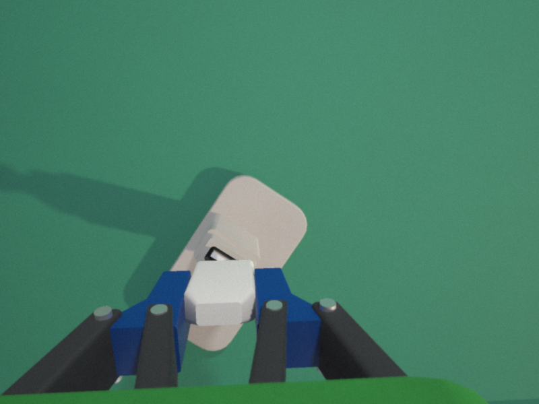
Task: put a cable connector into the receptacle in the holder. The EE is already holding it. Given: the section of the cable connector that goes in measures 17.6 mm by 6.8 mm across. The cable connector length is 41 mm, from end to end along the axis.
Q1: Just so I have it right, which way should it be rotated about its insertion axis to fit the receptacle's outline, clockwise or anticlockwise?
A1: Clockwise
